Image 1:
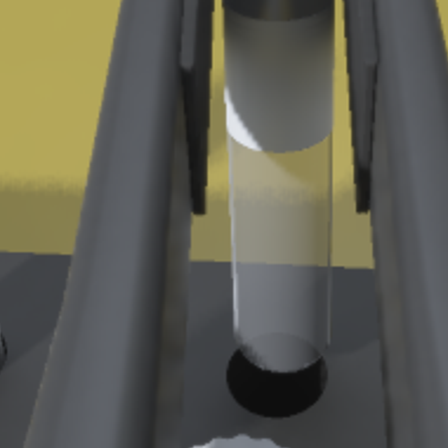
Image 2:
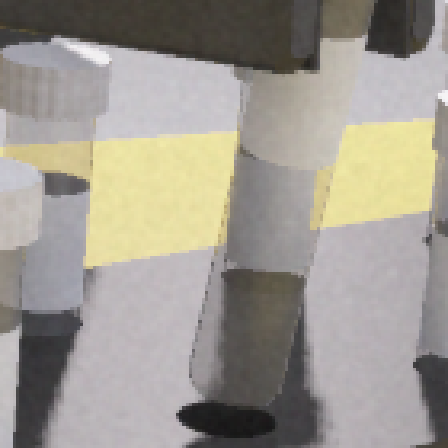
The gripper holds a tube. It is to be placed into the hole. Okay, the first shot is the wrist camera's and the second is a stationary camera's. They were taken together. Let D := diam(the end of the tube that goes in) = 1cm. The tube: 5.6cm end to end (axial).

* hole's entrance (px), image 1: (276, 374)
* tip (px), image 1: (283, 340)
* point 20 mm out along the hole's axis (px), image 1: (274, 247)
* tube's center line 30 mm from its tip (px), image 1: (279, 100)
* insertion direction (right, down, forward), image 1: [0.01, 0.79, 0.62]
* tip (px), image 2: (232, 387)
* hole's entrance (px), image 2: (226, 419)
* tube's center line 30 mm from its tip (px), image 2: (293, 126)
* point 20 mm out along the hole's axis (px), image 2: (244, 240)
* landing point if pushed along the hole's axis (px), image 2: (229, 423)
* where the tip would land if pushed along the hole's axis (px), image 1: (283, 365)
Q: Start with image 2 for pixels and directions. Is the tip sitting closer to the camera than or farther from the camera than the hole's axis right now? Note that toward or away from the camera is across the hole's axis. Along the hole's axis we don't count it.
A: closer
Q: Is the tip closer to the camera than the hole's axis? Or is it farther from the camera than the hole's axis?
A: closer
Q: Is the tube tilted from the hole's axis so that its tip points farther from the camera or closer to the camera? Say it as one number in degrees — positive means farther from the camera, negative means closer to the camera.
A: 6
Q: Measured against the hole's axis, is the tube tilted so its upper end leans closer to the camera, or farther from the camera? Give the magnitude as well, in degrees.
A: closer, 6°
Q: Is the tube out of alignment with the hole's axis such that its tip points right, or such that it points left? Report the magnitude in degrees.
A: left, 7°
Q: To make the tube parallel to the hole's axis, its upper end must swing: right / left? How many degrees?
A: left, 7°
